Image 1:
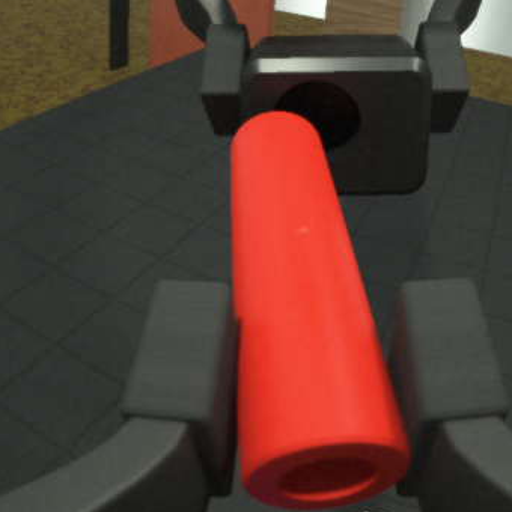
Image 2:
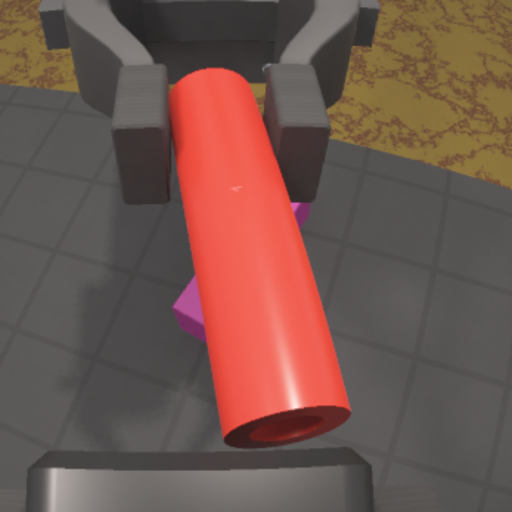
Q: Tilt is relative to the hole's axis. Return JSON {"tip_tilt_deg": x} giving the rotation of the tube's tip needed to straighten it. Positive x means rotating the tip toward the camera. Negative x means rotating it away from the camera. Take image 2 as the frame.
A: {"tip_tilt_deg": -8}

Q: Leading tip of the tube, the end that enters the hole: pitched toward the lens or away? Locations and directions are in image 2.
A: Toward the lens

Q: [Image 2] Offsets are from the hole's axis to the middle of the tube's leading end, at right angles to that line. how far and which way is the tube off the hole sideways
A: 7.4 mm right

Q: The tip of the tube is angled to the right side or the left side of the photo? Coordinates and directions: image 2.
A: It is angled to the right side.

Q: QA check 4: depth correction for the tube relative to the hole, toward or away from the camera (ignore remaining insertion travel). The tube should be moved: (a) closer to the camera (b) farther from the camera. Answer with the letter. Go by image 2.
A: a

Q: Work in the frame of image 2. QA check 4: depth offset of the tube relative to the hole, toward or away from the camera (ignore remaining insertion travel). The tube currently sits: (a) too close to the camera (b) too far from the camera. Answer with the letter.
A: b

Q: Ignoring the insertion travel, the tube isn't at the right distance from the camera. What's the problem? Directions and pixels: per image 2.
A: It's too far from the camera.
